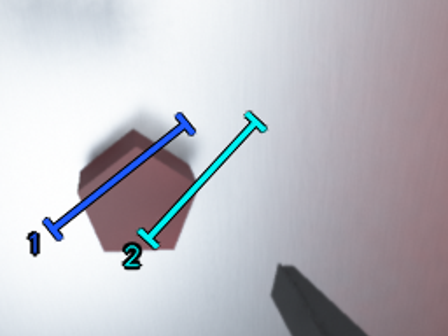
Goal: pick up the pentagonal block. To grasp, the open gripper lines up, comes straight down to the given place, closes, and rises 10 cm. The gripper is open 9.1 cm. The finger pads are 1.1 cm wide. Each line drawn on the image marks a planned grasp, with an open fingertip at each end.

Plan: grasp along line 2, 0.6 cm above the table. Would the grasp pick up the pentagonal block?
No.
